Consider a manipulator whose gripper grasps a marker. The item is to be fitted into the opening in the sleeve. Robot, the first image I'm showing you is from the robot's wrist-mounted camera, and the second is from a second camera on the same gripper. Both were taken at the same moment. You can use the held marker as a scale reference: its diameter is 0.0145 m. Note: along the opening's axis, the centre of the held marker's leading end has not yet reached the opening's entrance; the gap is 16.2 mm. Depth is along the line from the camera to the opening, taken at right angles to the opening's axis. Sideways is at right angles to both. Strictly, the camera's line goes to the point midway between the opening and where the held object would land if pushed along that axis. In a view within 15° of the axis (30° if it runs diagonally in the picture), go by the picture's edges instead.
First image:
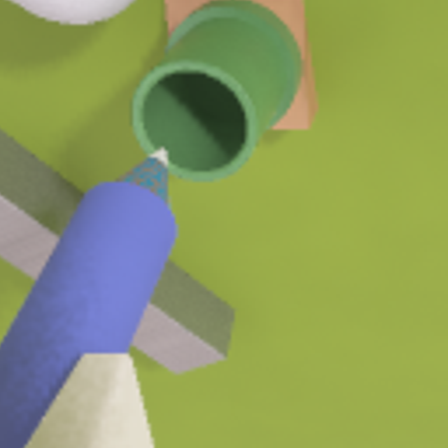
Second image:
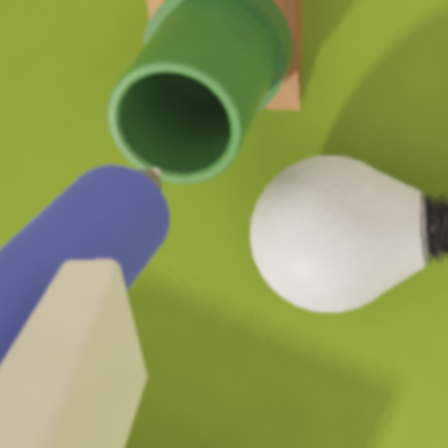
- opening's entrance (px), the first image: (193, 123)
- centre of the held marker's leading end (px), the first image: (162, 152)
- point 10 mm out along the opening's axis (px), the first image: (179, 143)
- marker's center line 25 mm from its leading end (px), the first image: (119, 240)
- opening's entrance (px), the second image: (174, 125)
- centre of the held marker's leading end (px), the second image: (156, 172)
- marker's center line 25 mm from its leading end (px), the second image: (107, 225)
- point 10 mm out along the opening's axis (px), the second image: (158, 151)
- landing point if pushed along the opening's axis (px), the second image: (182, 128)
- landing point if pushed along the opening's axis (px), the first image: (186, 120)
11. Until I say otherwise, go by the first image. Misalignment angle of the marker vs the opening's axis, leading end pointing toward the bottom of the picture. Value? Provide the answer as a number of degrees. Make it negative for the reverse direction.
-10
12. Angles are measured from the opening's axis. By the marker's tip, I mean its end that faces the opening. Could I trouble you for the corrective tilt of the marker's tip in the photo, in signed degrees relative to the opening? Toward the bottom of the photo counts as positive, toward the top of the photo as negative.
+10°
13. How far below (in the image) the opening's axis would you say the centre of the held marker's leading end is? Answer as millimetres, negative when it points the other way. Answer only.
-1
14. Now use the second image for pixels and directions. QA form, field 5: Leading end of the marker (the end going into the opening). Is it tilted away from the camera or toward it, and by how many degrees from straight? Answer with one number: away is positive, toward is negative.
9°
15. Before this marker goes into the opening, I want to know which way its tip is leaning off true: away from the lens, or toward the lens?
Away from the lens
